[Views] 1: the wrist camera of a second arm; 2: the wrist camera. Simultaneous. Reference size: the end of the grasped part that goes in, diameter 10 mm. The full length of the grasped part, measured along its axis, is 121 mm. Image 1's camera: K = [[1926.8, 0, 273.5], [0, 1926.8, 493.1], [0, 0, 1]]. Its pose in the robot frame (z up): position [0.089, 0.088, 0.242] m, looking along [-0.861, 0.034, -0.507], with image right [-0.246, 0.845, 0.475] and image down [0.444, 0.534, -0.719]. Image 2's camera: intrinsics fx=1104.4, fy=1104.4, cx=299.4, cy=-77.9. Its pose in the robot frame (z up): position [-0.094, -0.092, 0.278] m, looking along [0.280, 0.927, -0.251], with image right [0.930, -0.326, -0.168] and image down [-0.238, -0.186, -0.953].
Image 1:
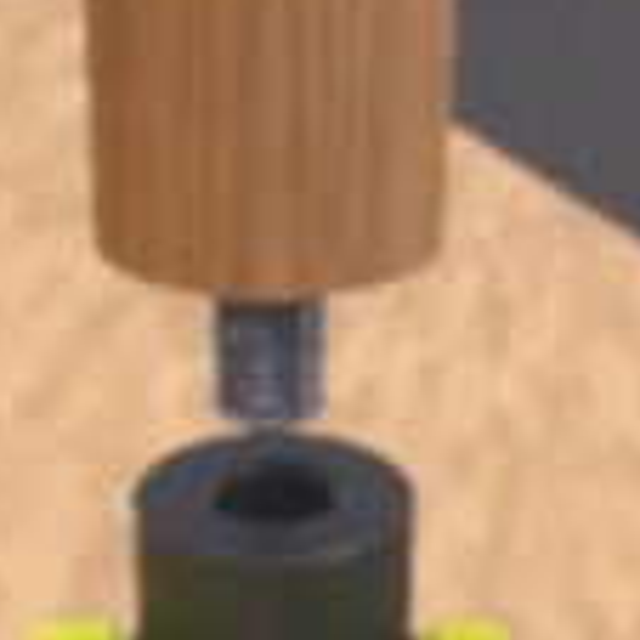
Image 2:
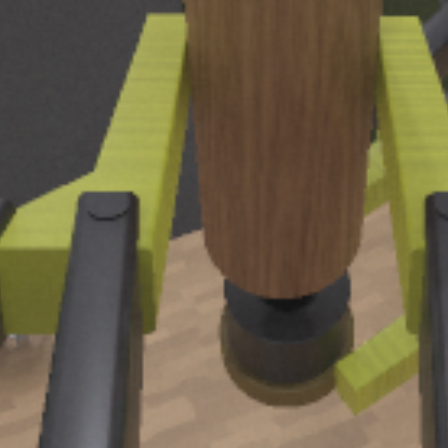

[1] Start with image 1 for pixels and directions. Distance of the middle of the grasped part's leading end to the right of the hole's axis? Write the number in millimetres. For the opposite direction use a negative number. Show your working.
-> Tip at (268, 407), hole at (274, 489)
Gap along the axis ≈ 7.0 mm
Pushed straight in, it lands at (268, 481)
Its miss has a component of 5.2 px to the left
Scale that way ≈ 11.65 px/mm
Offset = 5.2 / 11.65 = 0.4 mm
=> -0.4
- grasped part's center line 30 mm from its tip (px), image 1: (268, 55)
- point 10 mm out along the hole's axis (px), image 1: (274, 382)
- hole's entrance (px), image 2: (287, 283)
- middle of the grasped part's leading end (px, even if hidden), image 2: (282, 270)
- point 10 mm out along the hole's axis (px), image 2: (287, 255)
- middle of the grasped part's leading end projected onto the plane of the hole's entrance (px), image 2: (282, 289)
